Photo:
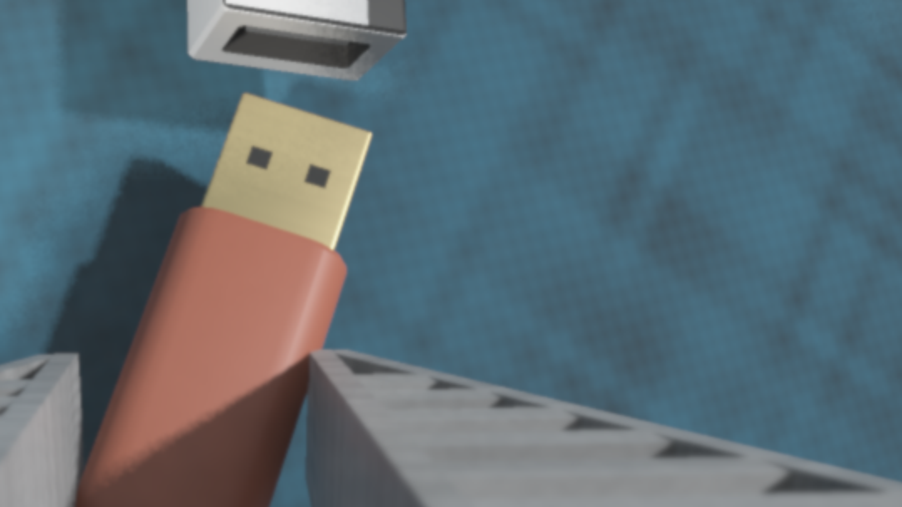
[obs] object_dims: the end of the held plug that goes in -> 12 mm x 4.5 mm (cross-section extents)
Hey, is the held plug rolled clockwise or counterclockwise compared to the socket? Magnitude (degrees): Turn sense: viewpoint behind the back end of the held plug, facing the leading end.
18.3° counterclockwise
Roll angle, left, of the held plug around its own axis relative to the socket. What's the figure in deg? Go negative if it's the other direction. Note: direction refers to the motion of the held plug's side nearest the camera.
18.3
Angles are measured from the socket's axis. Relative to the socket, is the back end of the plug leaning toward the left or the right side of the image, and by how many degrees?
Toward the left side, 19.1 degrees
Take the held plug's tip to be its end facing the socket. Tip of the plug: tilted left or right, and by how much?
Right by 19.1°
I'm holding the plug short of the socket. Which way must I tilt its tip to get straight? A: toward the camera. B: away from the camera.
A
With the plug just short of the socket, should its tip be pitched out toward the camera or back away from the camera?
Out toward the camera
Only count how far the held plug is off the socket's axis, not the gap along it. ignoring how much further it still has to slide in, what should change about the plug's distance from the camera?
make it closer
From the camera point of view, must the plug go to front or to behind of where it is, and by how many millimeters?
To front, 2.3 mm
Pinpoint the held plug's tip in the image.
[305, 123]
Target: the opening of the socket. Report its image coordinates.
[296, 48]
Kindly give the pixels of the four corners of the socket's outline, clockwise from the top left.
[239, 24], [373, 44], [347, 69], [219, 51]
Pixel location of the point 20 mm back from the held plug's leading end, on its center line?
[234, 324]
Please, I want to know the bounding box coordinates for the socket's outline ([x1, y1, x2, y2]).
[219, 24, 373, 69]
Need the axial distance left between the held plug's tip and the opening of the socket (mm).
6.1
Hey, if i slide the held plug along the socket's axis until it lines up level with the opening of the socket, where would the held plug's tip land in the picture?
[303, 59]
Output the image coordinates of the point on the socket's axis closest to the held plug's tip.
[298, 113]
